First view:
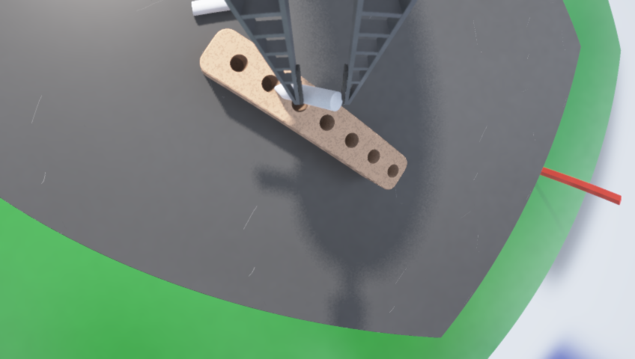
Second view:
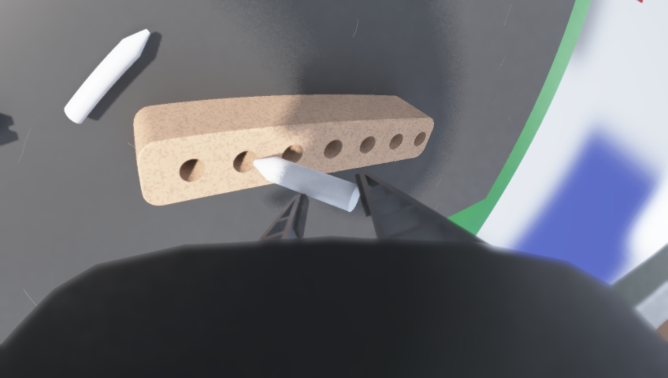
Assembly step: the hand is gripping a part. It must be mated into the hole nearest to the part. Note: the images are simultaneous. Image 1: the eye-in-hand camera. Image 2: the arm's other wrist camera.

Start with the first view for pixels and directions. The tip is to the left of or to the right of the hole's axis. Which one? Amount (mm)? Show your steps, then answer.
Tip at (276, 88), hole at (270, 83)
Gap along the axis ≈ 0.8 mm
Pushed straight in, it lands at (275, 88)
Its miss has a component of 5.4 px to the right
Scale that way ≈ 1.62 px/mm
Offset = 5.4 / 1.62 = 3.3 mm
=> right, 3.3 mm
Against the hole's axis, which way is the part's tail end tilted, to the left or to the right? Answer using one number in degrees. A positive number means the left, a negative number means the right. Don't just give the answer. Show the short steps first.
Tip at (276, 88)
30 mm back along its center line: (313, 96)
If it were straight, that would be at (290, 88)
The difference has a component of 25.6 px to the right
At about 1.83 px/mm, that's 25.6 / 1.83 = 14.0 mm
Its tail end leans asin(14.0 / 30) = 28° that way, so its tip points to the left
=> -28
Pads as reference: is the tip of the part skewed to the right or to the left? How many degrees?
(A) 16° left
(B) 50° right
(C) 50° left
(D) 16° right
C
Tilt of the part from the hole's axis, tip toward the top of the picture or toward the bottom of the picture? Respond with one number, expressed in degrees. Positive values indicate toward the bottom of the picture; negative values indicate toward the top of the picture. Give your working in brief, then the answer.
Tip at (276, 88)
30 mm back along its center line: (313, 96)
If it were straight, that would be at (290, 88)
The difference has a component of 8.5 px toward the bottom of the picture
At about 1.9 px/mm, that's 8.5 / 1.9 = 4.5 mm
Its tail end leans asin(4.5 / 30) = 9° that way, so its tip points toward the top of the picture
=> -9
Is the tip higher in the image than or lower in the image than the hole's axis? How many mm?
lower, 3.0 mm
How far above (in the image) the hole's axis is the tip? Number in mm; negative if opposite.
-3.0
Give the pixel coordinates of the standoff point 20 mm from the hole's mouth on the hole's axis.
(278, 82)
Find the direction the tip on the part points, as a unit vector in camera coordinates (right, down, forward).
[-0.75, -0.34, 0.56]
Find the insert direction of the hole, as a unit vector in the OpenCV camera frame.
[-0.37, -0.29, 0.88]
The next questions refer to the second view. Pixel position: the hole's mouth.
(245, 161)
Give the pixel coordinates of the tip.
(255, 162)
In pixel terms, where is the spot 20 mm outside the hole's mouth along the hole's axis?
(264, 190)
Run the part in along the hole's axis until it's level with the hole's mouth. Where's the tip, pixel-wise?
(254, 161)
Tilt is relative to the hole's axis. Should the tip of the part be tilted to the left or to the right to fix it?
The tip should be tilted to the right.
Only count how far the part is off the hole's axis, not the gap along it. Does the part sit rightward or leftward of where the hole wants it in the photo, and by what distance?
Rightward, 3.5 mm
